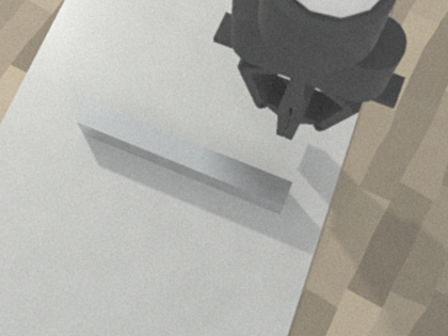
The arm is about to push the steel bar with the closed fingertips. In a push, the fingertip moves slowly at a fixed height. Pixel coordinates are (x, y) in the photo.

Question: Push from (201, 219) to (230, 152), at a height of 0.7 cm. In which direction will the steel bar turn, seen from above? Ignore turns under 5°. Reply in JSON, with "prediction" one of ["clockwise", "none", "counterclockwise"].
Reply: {"prediction": "counterclockwise"}
